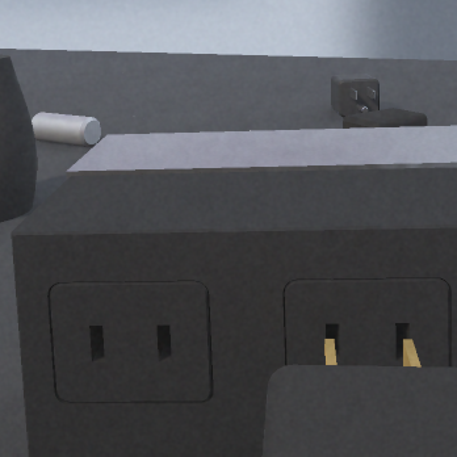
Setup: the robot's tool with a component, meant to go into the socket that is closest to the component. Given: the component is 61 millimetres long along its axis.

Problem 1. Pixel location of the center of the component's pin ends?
[368, 355]

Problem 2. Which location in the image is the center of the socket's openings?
[367, 342]

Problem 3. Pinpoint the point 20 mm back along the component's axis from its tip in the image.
[383, 436]

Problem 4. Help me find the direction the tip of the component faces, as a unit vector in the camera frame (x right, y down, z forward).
[0.09, -0.11, 0.99]

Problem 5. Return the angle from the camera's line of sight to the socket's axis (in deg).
30°

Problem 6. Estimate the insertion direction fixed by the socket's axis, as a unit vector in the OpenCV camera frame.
[0.06, -0.11, 0.99]

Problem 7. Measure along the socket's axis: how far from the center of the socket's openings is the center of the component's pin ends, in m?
0.0113 m

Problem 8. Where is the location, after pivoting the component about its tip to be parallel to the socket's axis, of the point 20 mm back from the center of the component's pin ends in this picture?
[389, 436]

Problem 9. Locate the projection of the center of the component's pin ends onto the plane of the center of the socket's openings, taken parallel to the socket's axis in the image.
[359, 322]

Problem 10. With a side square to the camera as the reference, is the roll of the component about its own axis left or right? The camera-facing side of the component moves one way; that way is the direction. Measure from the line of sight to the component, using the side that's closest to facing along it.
Right

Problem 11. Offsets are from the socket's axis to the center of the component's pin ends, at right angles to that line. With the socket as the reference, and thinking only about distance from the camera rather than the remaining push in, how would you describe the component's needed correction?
Further from the camera

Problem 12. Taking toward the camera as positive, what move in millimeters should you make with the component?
-4.1 mm

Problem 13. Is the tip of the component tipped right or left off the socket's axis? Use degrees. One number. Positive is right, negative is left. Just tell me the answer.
+2

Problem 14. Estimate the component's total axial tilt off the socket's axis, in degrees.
2°
